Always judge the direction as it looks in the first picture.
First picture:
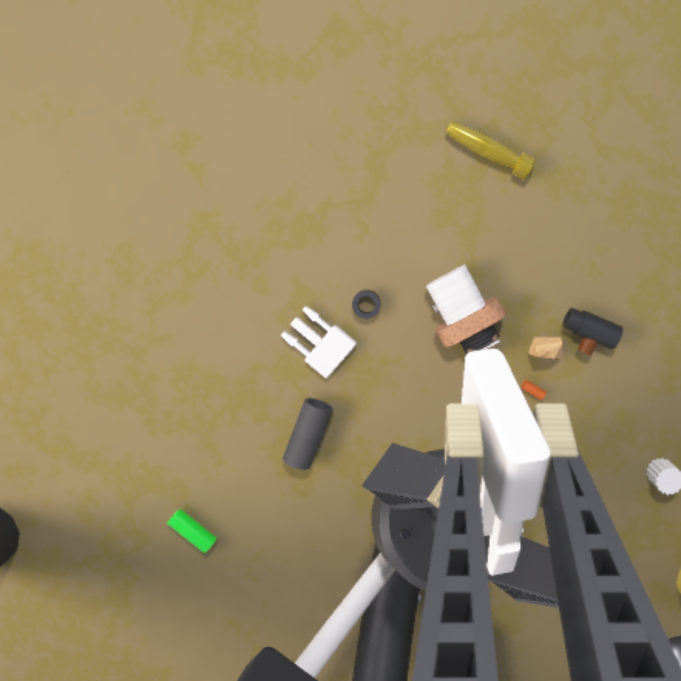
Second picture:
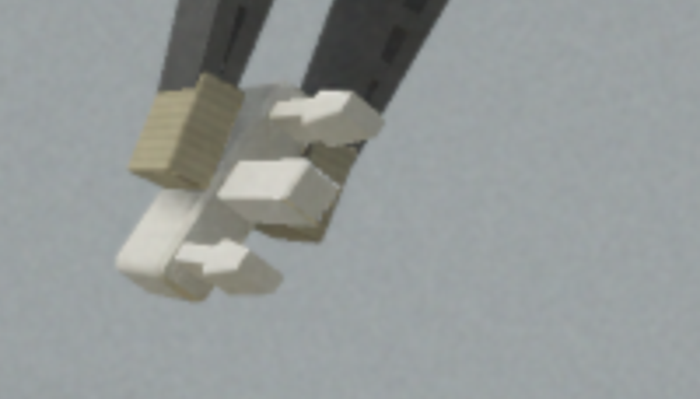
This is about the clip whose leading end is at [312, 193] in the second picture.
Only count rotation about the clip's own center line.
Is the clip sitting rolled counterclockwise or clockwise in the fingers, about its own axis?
Counterclockwise

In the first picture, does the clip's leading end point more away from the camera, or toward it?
Away
